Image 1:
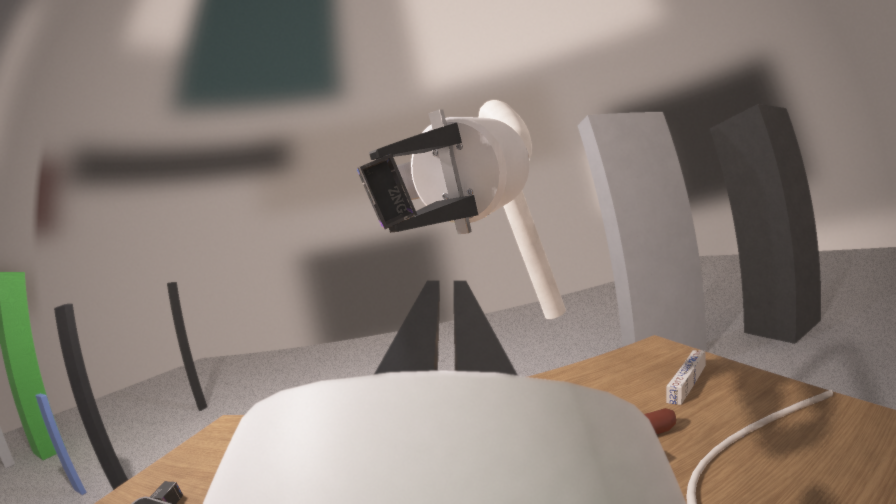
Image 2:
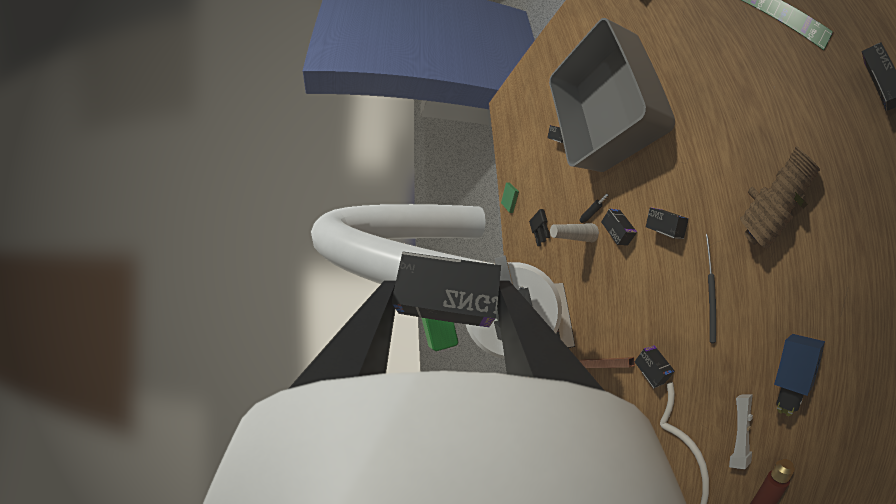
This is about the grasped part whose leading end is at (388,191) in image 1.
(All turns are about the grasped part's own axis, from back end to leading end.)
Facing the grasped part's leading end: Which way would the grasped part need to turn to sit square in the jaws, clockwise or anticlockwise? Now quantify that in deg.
clockwise, 9°

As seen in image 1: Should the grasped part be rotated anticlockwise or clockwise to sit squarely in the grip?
clockwise

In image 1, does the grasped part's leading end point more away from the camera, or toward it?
toward

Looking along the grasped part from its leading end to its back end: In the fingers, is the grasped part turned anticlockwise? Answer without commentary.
yes
